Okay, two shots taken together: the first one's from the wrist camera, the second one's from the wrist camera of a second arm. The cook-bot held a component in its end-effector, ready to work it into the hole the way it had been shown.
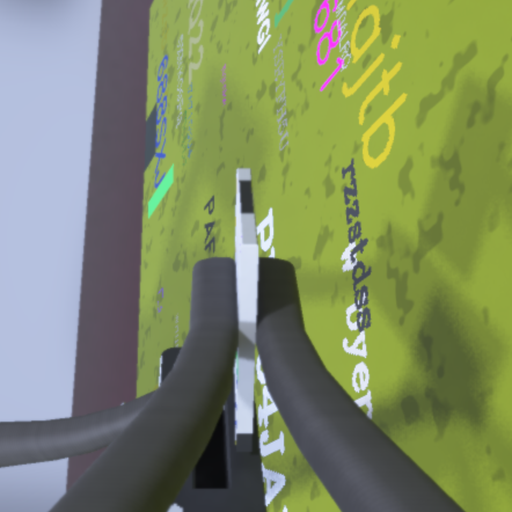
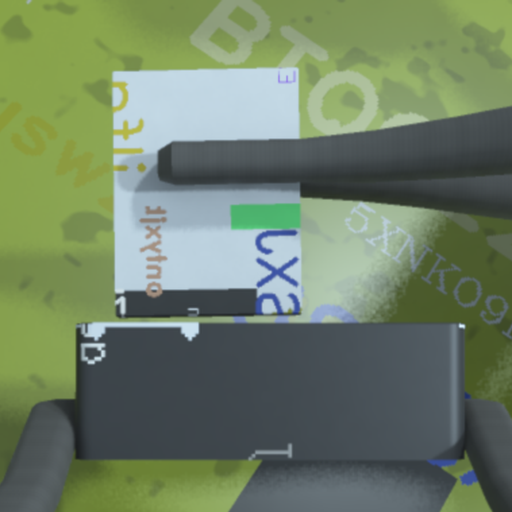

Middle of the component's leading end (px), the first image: [241, 396]
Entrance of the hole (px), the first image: [210, 420]
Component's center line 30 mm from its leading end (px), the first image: [246, 216]
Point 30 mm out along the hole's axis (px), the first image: [210, 241]
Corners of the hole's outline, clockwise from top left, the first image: [195, 365], [222, 365], [228, 486], [195, 486]
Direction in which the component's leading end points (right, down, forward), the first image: [0.02, 0.89, 0.46]
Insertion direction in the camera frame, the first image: [0.02, 0.88, 0.47]
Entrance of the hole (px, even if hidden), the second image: [231, 327]
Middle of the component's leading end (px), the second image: [208, 316]
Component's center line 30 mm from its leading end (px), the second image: [205, 87]
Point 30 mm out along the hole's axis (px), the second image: [231, 88]
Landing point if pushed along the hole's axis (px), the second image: [208, 330]
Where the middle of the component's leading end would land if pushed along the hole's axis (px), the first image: [241, 406]
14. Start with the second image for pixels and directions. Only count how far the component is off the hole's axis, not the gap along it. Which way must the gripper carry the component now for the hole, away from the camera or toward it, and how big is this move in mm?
Toward the camera, 4.8 mm.
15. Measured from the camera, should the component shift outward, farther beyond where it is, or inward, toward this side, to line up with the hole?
Inward
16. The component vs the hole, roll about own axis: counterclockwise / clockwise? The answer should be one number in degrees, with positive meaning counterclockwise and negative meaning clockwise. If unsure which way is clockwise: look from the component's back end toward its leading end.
-1
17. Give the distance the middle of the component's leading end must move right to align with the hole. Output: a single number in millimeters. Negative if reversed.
2.9
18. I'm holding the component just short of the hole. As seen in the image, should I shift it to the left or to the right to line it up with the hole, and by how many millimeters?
To the right, 2.9 mm
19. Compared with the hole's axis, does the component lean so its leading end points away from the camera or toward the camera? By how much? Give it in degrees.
0°
